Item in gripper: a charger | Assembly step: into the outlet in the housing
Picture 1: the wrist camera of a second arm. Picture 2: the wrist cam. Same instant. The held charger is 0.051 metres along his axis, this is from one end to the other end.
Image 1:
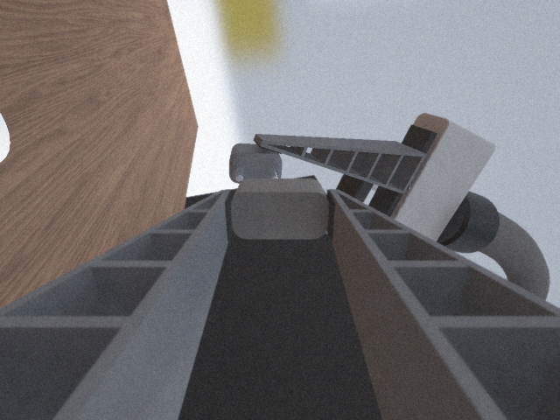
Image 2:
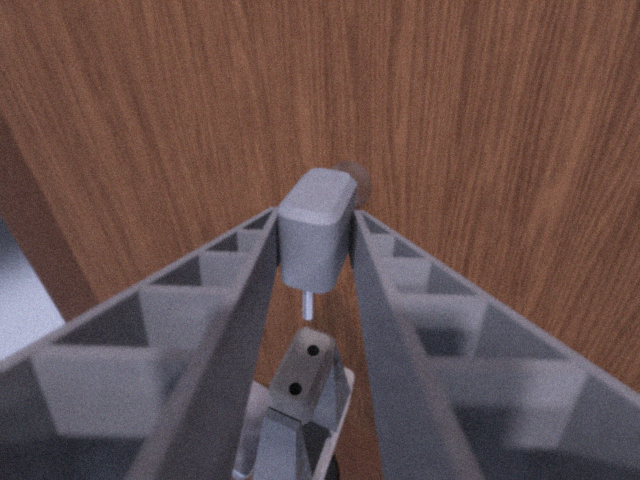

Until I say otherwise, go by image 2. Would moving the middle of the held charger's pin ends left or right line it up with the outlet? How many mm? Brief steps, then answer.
Tip at (315, 299), outlet at (304, 368)
Gap along the axis ≈ 30.3 mm
Pushed straight in, it lands at (314, 338)
Its miss has a component of 9.8 px right
Scale that way ≈ 2.21 px/mm
Offset = 9.8 / 2.21 = 4.4 mm
Answer: 4.4 mm left
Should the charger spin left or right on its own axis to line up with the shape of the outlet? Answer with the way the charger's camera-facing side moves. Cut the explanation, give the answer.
Left
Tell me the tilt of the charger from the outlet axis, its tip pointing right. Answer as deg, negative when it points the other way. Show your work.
Tip at (315, 299)
50 mm back along its center line: (320, 192)
If it were straight, that would be at (318, 201)
The difference has a component of 1.7 px right
At about 3.19 px/mm, that's 1.7 / 3.19 = 0.5 mm
Its back end leans asin(0.5 / 50) = 1° that way, so its tip points left
Answer: -1
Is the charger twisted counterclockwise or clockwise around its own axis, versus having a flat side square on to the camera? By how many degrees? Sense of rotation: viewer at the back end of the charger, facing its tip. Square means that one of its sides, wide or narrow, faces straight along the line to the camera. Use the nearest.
17° clockwise
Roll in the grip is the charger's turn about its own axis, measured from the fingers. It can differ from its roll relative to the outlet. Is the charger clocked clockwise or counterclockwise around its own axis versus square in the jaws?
Clockwise
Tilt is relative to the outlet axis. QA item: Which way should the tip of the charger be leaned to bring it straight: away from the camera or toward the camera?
The tip should be leaned 6° away from the camera.
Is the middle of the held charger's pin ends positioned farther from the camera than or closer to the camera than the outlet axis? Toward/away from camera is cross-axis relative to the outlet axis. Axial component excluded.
Farther
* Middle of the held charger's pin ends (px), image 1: (256, 179)
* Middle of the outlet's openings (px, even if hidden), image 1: (286, 201)
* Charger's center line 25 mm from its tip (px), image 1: (255, 167)
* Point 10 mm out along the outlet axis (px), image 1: (285, 194)
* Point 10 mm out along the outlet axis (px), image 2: (304, 357)
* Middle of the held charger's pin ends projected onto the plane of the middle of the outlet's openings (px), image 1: (251, 198)
